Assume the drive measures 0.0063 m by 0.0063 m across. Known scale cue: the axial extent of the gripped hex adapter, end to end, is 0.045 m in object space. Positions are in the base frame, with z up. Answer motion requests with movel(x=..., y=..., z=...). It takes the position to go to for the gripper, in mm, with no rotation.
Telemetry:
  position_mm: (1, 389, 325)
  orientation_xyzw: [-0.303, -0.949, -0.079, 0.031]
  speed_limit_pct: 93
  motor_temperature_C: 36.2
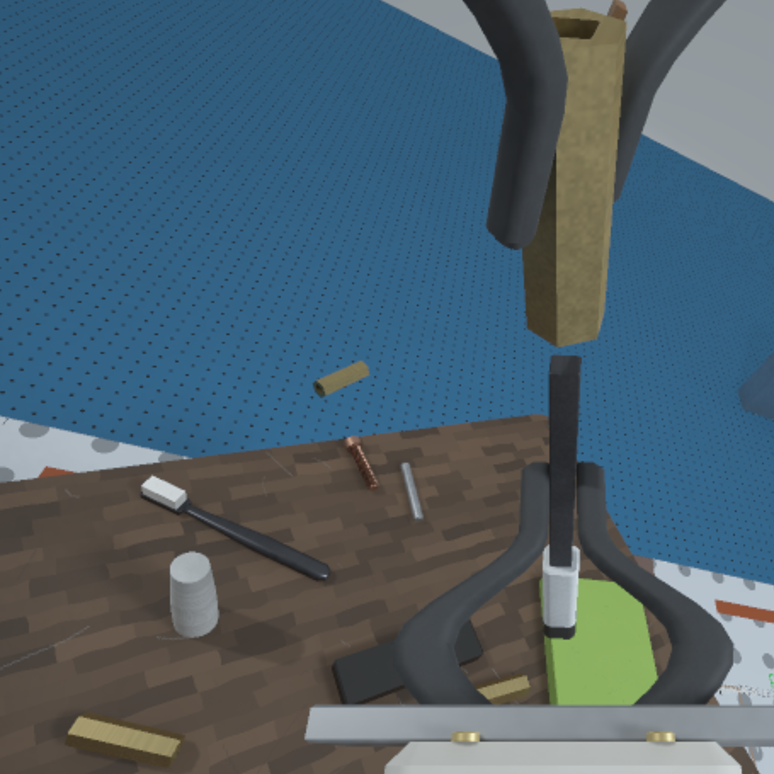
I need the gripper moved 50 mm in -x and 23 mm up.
movel(x=-49, y=389, z=348)
